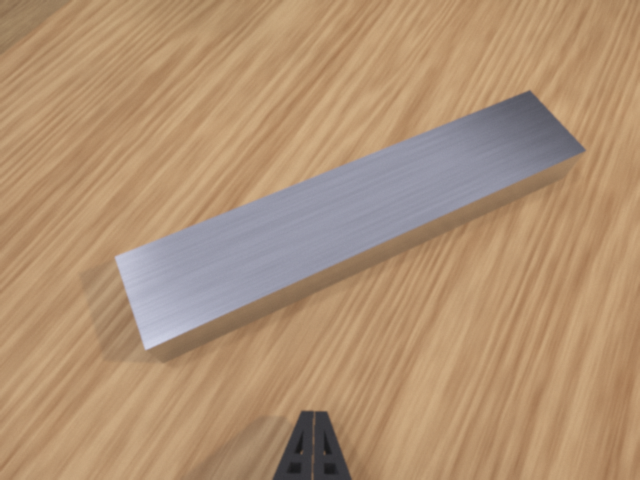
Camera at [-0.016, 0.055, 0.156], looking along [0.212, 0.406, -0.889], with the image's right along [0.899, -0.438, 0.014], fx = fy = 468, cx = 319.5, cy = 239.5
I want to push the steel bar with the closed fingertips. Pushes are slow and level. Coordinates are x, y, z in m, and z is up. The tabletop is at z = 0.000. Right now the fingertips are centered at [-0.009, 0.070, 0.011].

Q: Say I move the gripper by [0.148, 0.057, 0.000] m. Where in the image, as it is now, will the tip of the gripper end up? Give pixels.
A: [580, 117]

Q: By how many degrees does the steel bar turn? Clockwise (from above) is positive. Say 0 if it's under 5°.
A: -7

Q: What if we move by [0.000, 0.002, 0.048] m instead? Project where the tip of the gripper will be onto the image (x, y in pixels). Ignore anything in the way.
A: [310, 382]

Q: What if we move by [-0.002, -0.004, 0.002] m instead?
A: [315, 436]
